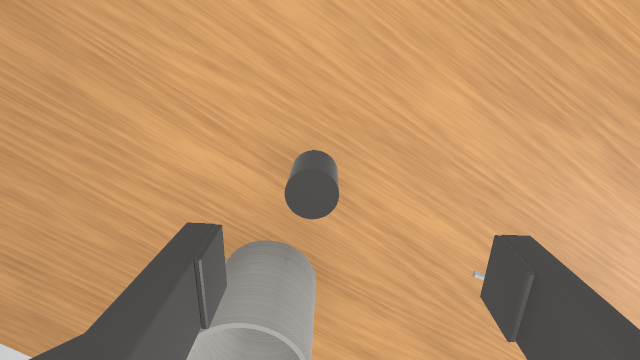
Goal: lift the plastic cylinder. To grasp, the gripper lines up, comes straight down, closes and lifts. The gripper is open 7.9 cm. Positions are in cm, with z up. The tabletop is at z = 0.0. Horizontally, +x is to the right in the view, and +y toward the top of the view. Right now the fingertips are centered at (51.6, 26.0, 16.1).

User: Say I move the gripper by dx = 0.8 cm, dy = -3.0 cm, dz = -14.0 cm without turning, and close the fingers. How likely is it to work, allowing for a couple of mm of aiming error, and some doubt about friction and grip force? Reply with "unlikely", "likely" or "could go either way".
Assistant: unlikely

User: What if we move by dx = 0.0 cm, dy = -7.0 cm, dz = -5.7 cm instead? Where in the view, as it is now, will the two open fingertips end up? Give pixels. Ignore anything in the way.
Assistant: (268, 308) and (417, 315)

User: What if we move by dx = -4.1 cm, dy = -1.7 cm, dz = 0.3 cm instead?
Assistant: (100, 305) and (349, 316)

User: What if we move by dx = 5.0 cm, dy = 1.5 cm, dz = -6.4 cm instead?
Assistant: (370, 151) and (544, 157)
